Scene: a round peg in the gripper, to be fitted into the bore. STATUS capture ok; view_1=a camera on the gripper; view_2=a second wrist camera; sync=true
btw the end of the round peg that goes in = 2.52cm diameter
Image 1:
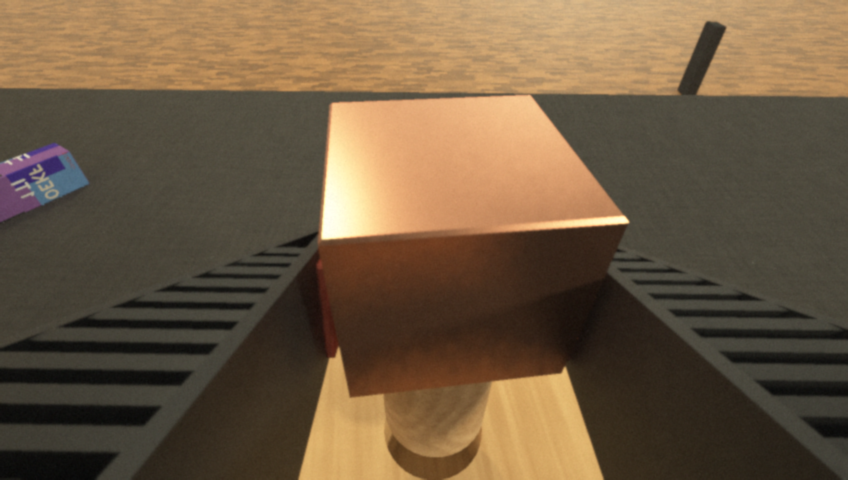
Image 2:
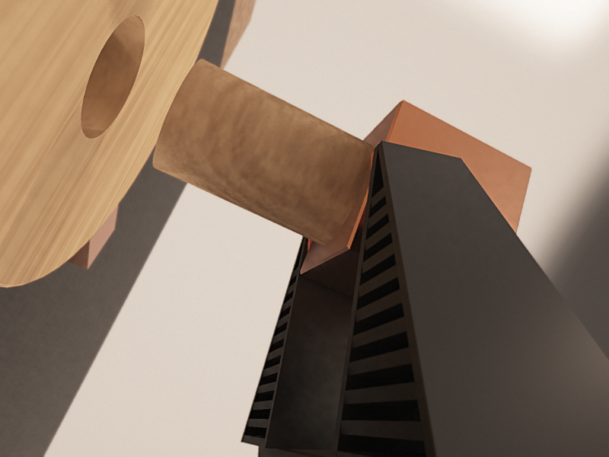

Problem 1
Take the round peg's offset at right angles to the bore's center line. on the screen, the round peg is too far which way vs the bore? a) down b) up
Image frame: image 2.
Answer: a

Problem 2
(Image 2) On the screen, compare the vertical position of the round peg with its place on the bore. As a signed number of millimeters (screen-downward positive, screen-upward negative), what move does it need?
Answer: -1 mm

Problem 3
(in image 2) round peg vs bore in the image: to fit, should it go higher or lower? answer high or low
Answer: high
